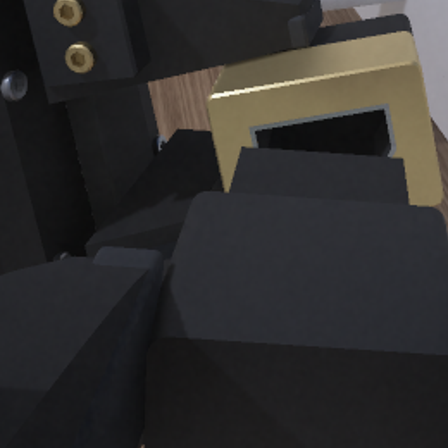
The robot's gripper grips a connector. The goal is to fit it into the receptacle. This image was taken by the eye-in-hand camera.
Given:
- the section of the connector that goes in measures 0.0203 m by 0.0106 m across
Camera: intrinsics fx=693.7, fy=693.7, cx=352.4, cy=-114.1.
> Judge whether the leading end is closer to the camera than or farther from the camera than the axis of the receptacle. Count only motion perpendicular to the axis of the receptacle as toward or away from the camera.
closer
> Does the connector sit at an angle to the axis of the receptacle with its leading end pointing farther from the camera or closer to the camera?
closer
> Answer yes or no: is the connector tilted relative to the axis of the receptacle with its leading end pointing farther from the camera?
no
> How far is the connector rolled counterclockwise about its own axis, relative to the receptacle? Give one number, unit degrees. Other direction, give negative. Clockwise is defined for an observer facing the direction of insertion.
-15
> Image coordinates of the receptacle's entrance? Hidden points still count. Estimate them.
[325, 152]
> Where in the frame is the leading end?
[319, 189]
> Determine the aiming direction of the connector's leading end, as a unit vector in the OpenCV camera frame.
[0.00, -0.18, 0.98]
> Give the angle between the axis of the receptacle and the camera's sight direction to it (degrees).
29°
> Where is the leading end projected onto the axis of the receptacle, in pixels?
[319, 238]
